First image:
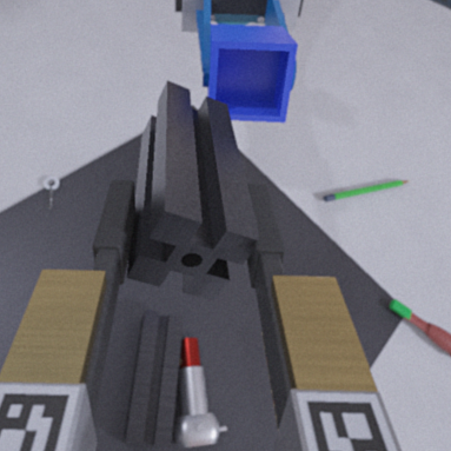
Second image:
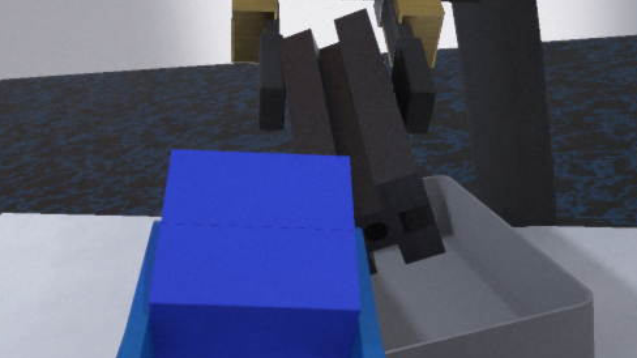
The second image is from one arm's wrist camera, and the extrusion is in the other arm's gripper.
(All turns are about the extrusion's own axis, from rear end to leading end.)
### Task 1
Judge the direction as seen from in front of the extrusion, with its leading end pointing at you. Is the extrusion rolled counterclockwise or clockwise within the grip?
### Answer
Counterclockwise
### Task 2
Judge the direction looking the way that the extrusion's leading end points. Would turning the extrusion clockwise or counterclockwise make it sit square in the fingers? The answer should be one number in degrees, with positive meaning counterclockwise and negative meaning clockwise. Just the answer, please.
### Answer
23
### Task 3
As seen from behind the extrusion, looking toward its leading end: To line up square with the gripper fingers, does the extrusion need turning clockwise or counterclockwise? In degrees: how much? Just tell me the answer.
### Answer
Counterclockwise, 23°
